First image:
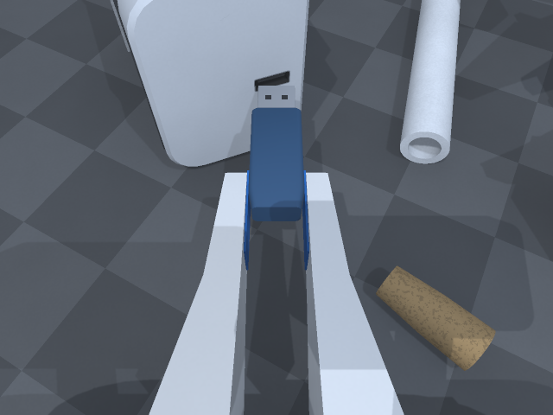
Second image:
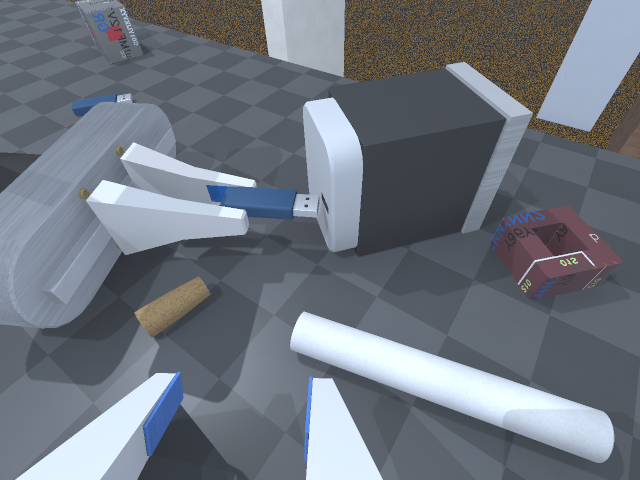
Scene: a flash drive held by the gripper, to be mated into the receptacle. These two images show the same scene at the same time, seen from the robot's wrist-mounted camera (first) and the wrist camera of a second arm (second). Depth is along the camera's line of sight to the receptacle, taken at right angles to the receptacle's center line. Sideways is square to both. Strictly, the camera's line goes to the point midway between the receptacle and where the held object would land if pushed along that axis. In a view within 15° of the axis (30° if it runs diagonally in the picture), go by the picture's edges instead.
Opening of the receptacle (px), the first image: (272, 81)
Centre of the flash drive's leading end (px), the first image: (276, 90)
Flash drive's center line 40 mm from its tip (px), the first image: (276, 189)
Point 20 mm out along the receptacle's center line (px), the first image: (296, 122)
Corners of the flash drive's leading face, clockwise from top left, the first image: (258, 85), (294, 85), (294, 95), (258, 95)
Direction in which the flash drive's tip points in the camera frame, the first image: [0.00, -0.84, 0.54]
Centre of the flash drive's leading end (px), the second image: (318, 206)
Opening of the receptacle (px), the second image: (325, 203)
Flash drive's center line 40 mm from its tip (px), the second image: (241, 201)
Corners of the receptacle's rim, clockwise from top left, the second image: (321, 192), (328, 208), (328, 214), (321, 198)
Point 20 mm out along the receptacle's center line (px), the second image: (286, 211)
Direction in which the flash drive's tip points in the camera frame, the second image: [0.99, 0.07, -0.08]
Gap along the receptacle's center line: 3.6 mm
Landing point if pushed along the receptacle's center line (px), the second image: (325, 204)
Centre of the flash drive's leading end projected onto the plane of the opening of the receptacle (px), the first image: (272, 83)
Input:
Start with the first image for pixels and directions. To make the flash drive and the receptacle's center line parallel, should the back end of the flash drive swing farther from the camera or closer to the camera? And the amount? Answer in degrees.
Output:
Farther, 9°
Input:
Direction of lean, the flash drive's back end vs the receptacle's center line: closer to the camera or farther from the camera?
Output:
Closer
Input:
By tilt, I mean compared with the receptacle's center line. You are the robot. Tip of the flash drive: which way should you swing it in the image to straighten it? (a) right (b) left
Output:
b
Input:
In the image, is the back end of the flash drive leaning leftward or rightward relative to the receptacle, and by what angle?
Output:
Leftward, 20°
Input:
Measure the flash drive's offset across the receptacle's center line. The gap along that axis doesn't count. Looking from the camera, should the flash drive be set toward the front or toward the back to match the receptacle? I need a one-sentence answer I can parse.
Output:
It should be set toward the front.
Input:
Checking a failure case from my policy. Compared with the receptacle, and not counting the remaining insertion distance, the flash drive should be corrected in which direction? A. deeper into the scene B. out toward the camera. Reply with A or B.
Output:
B
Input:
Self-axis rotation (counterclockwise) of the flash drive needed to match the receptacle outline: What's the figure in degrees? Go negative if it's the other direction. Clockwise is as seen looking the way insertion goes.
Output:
0
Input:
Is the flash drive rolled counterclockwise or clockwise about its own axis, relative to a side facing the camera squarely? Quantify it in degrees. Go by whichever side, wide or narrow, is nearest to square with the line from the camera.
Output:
0°
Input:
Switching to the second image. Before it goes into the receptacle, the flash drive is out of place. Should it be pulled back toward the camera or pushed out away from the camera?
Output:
Pulled back
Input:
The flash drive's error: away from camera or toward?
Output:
Away from the camera.
